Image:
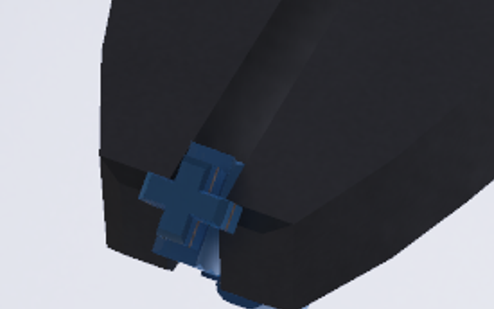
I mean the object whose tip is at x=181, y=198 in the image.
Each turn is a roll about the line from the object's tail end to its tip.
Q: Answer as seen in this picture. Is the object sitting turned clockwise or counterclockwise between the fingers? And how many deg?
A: Counterclockwise, 0.2°
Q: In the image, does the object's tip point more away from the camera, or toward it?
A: Toward
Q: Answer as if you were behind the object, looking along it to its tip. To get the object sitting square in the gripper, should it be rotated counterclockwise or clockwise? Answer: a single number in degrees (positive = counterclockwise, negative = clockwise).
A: 0.2
